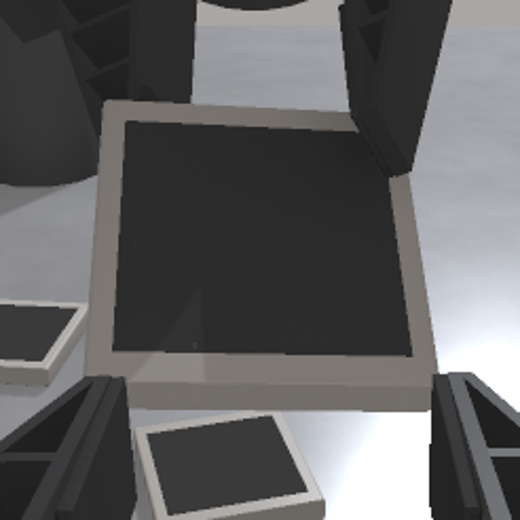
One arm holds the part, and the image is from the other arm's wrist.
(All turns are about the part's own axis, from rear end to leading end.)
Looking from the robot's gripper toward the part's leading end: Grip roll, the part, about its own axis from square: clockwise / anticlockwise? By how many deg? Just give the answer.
31 degrees anticlockwise
